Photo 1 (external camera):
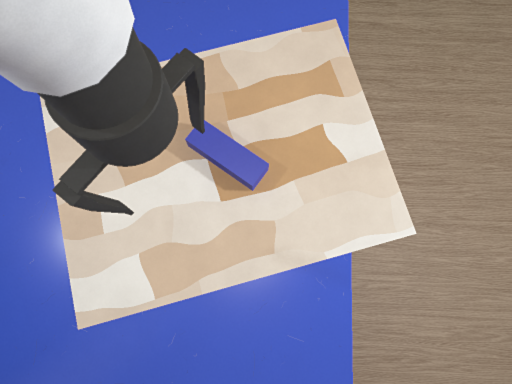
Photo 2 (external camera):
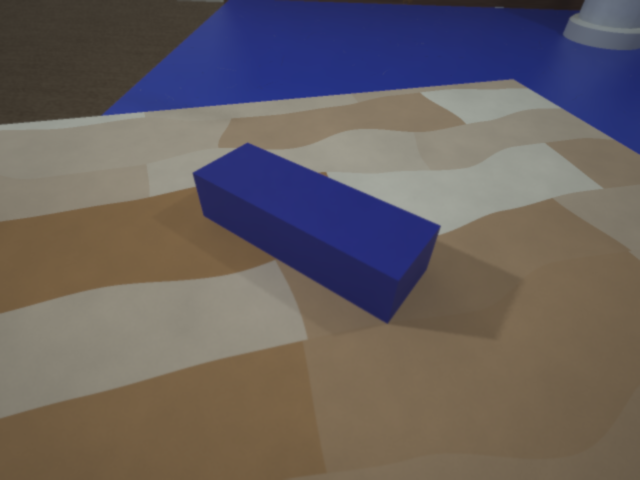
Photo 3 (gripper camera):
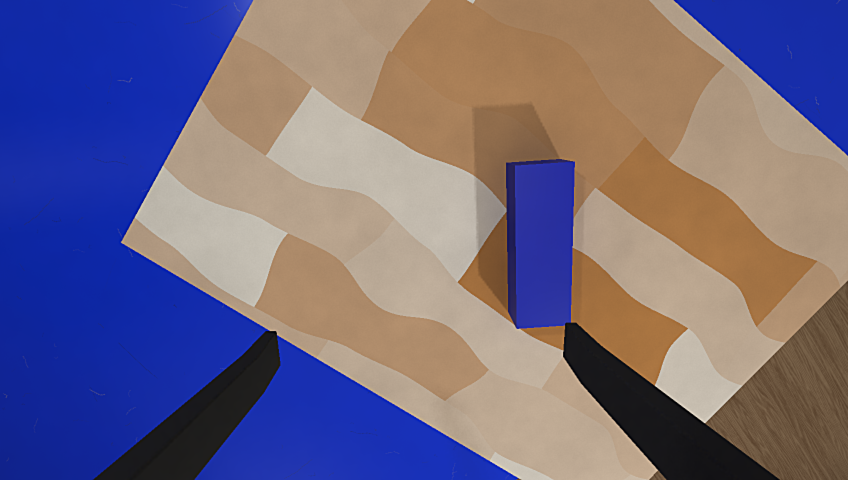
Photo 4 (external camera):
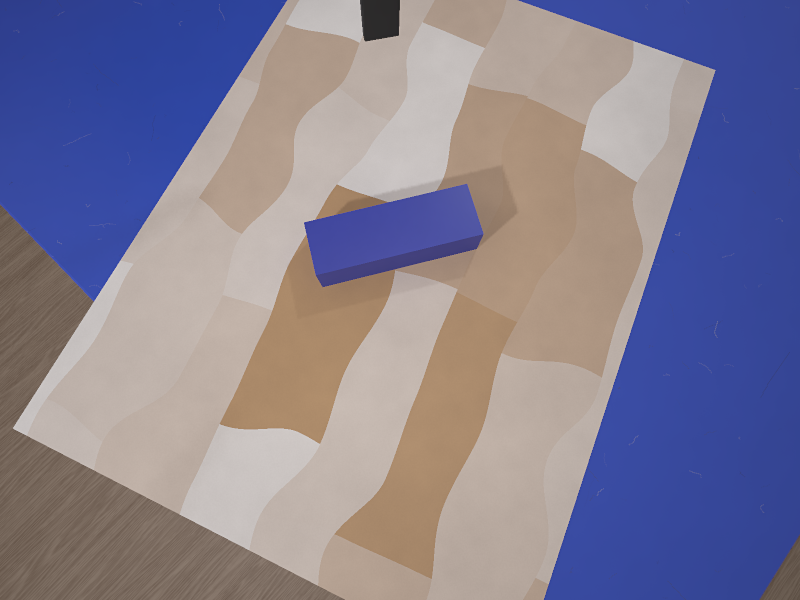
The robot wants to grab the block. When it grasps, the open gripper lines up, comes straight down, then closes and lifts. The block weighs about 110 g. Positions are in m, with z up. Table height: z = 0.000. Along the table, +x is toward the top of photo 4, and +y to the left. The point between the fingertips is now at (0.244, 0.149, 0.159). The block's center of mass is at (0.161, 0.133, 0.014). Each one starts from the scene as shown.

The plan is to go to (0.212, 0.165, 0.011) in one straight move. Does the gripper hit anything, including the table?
Yes

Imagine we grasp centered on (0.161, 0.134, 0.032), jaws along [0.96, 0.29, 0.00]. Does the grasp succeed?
No

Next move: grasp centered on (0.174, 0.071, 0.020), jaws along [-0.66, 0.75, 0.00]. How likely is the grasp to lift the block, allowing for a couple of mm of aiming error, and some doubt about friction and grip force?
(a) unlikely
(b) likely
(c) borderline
a

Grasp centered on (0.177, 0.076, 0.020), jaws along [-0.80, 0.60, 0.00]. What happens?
It slips out as the fingers close.

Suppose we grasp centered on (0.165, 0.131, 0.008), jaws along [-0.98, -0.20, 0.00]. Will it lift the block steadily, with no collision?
Yes

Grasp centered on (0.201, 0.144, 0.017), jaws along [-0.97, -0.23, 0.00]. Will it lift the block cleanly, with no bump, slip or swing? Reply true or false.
false

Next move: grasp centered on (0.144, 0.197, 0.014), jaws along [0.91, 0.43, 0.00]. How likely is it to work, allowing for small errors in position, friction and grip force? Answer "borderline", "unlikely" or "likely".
unlikely

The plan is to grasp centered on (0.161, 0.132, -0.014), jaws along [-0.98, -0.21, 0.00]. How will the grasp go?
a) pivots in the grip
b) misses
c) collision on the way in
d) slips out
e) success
c

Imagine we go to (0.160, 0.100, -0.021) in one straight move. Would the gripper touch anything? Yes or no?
Yes
